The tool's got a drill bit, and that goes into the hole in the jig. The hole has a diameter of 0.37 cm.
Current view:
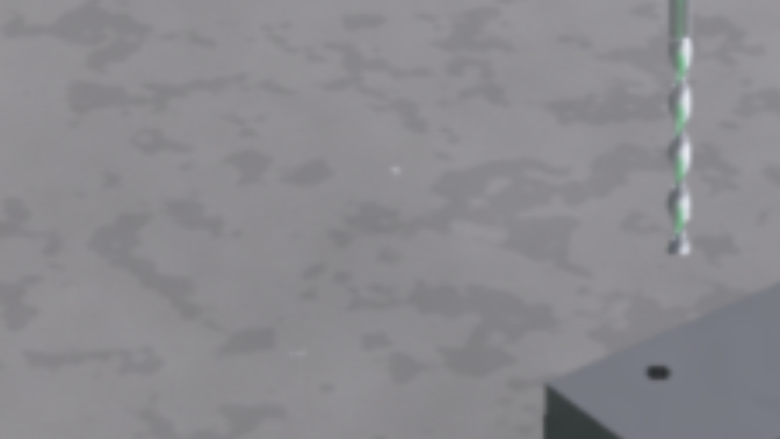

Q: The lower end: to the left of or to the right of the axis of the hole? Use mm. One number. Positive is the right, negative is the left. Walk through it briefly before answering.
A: Lower end at (677, 251), hole at (657, 372)
Gap along the axis ≈ 16.9 mm
Pushed straight in, it lands at (671, 351)
Its miss has a component of 12.4 px to the right
Scale that way ≈ 7.06 px/mm
Offset = 12.4 / 7.06 = 1.8 mm
Answer: +1.8
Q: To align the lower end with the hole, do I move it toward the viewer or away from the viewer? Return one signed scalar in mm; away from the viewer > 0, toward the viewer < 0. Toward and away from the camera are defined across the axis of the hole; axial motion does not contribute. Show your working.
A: Lower end at (677, 251), hole at (657, 372)
Gap along the axis ≈ 16.9 mm
Pushed straight in, it lands at (671, 351)
Its miss has a component of 22.4 px away from the viewer
Scale that way ≈ 3.96 px/mm
Offset = 22.4 / 3.96 = 5.7 mm
Answer: -5.7
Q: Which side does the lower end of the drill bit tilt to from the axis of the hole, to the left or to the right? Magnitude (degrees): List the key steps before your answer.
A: Lower end at (677, 251)
30 mm back along its center line: (679, 56)
If it were straight, that would be at (688, 65)
The difference has a component of 9.6 px to the left
At about 7.37 px/mm, that's 9.6 / 7.37 = 1.3 mm
Its top leans asin(1.3 / 30) = 2° that way, so its lower end points to the right
Answer: 2° right
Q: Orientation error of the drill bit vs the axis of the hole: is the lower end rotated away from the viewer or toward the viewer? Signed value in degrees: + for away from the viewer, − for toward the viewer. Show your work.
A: If it were straight, the drill bit would be seen about 58° from end-on
It's seen about 63° from end-on
Its top leans 63 - 58 = 5° away from the viewer, so its lower end points toward the viewer
Answer: -5
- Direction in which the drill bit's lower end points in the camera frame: [0.03, 0.89, 0.45]
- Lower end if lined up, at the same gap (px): (663, 272)
